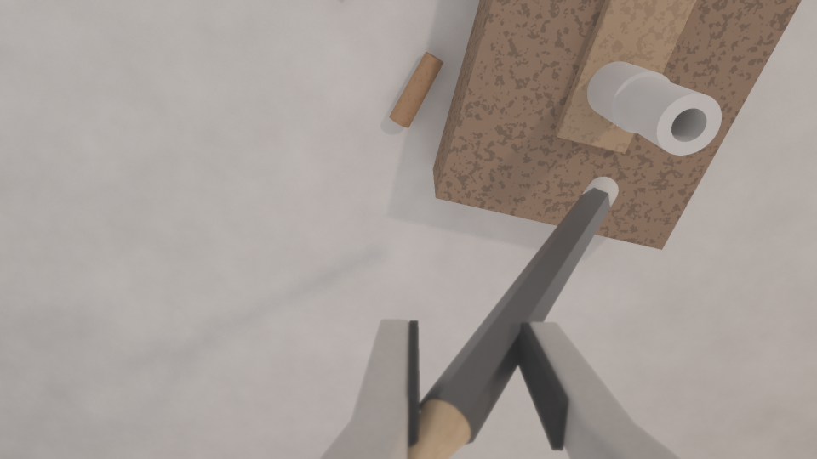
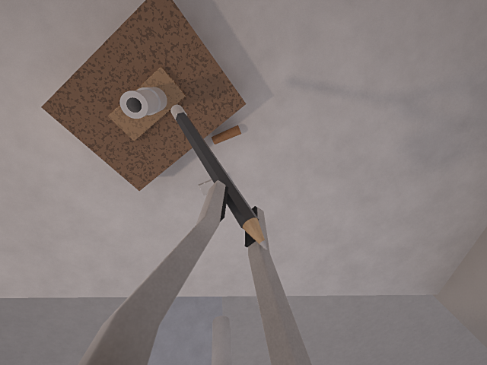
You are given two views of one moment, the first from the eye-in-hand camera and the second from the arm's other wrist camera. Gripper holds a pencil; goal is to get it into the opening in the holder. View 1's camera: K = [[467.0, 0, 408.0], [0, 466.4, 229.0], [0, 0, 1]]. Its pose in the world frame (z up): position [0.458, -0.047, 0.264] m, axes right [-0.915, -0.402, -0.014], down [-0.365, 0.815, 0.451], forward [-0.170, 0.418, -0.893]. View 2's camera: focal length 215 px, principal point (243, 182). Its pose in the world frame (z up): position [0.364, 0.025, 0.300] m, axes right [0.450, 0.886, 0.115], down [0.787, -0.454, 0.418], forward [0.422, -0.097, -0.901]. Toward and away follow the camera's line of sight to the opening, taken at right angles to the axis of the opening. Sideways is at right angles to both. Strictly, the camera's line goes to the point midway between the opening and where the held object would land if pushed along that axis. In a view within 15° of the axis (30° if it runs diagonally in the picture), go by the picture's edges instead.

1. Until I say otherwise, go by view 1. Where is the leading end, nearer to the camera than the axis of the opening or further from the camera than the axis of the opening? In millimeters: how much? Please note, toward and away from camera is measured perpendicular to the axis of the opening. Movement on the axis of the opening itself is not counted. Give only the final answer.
nearer, 15.1 mm
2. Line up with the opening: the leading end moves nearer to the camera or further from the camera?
further
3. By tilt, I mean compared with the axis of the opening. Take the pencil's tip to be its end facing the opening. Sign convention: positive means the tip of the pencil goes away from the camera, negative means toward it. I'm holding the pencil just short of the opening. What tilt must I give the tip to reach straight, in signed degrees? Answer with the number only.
-27
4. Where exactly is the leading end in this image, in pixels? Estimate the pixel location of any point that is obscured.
(603, 189)
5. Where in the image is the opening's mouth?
(688, 125)
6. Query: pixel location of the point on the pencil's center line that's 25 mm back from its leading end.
(588, 211)
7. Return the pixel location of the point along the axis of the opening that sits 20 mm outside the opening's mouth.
(720, 140)
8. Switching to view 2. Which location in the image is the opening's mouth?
(134, 105)
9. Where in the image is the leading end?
(176, 110)
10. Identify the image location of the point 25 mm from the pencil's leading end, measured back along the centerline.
(185, 124)
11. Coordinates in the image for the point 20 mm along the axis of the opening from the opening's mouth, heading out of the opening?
(125, 107)
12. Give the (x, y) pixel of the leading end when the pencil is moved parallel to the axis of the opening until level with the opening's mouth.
(178, 108)
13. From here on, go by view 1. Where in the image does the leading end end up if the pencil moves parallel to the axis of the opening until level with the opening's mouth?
(593, 179)
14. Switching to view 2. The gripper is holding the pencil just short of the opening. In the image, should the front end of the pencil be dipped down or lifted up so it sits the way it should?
down
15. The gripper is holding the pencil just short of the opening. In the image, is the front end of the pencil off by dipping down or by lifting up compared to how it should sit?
up
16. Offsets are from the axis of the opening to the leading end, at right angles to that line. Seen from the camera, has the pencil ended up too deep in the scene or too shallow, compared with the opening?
Too shallow
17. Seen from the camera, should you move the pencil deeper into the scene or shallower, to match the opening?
Deeper
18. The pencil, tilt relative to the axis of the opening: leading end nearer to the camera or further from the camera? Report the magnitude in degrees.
further, 16 degrees
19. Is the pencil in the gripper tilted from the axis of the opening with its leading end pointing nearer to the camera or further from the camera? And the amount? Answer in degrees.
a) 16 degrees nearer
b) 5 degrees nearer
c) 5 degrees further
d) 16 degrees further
d
